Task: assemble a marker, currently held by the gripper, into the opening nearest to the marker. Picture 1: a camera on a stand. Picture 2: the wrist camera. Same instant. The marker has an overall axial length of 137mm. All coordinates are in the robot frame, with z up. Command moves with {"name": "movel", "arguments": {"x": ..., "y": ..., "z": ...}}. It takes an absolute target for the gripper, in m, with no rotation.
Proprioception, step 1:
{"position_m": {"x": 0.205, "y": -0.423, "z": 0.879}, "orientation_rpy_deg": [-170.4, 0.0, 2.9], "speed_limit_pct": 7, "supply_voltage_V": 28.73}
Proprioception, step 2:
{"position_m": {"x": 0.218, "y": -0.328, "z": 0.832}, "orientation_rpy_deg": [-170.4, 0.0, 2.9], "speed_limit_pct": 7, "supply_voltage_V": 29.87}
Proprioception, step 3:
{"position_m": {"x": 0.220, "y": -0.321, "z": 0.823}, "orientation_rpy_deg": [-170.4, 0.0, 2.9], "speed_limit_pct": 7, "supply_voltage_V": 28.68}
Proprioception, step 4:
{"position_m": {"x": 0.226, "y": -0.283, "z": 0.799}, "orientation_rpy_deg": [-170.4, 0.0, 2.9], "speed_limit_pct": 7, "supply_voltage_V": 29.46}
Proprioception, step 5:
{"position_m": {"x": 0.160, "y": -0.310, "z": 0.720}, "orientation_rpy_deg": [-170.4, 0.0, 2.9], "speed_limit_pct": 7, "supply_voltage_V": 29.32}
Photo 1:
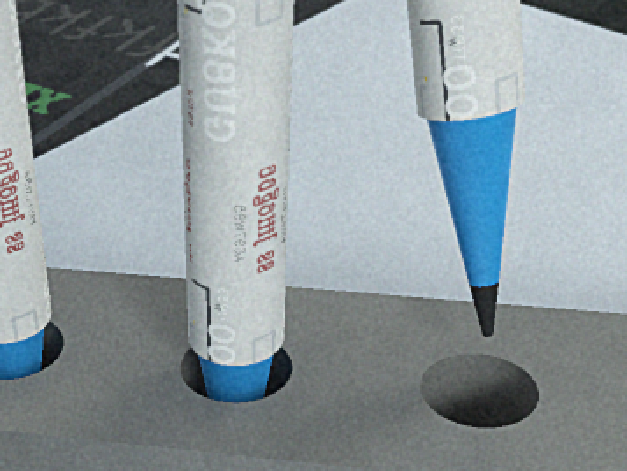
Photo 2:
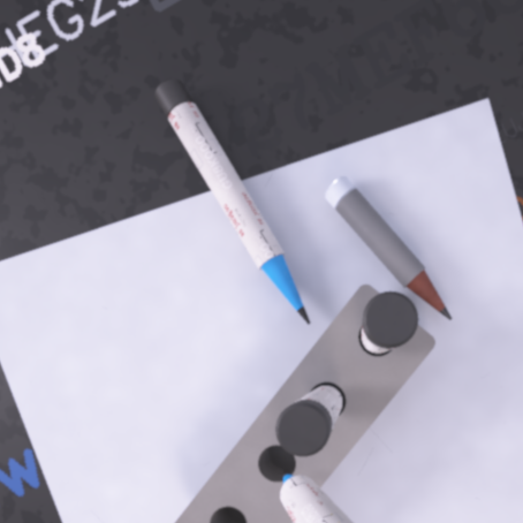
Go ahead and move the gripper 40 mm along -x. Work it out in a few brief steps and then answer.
Now at {"x": 0.160, "y": -0.310, "z": 0.720}
Move by {"x": -0.040, "y": 0.000, "z": 0.000}
x: 0.160 - 0.040 = 0.120
y: -0.310 + 0.000 = -0.310
z: 0.720 + 0.000 = 0.720
Final answer: {"name": "movel", "arguments": {"x": 0.120, "y": -0.310, "z": 0.720}}
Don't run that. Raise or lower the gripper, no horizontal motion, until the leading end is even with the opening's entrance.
{"name": "movel", "arguments": {"x": 0.160, "y": -0.310, "z": 0.714}}
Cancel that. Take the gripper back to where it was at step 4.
{"name": "movel", "arguments": {"x": 0.226, "y": -0.283, "z": 0.799}}
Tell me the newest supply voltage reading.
29.32 V
